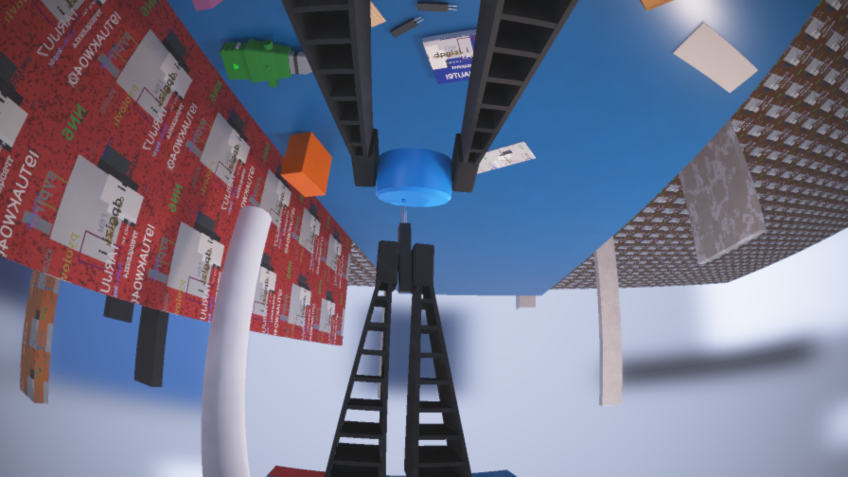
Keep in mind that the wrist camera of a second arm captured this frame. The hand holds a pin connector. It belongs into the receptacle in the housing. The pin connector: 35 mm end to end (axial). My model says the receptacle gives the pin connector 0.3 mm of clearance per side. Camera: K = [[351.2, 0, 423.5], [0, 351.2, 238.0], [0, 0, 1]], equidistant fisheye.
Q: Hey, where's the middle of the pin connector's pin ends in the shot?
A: [404, 207]

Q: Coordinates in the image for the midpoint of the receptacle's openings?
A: [403, 200]

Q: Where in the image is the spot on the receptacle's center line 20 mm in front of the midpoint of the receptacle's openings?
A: [400, 249]

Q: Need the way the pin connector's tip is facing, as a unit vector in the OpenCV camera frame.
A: [-0.03, -0.97, 0.25]

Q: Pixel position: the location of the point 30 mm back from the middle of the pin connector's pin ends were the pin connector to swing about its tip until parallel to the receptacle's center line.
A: [400, 280]

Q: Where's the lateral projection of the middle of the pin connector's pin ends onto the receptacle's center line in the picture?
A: [402, 205]

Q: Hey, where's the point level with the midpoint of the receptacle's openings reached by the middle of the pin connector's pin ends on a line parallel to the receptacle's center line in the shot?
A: [404, 202]

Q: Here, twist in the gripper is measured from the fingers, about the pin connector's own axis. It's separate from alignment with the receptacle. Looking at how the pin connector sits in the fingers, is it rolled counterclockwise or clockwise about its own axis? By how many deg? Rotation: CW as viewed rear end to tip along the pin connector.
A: Can't tell exactly from this view: somewhere between 15° clockwise and 24° counterclockwise. I'd look again from closer, or from another side.

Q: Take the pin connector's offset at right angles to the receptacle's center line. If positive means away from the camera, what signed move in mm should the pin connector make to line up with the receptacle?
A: -4 mm

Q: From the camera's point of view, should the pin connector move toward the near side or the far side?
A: Toward the near side.

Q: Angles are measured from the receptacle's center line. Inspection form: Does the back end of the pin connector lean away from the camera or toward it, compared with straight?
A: The back end leans 8° toward the camera.

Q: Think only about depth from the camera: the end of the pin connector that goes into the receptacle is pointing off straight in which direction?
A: Away from the camera

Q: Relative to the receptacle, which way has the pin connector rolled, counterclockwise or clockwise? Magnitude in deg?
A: Hard to tell from this view: probably between 26° clockwise and 14° counterclockwise. I'd look again from closer, or from another side.

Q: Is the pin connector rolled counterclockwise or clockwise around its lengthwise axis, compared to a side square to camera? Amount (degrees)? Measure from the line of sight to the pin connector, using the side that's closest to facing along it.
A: Hard to tell from this view: probably between 32° clockwise and 7° counterclockwise. A closer look or another angle would help.

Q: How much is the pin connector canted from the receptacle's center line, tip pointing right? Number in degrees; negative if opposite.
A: -4

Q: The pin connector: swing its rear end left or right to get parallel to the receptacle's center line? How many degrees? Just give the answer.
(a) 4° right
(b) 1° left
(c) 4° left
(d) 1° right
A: c
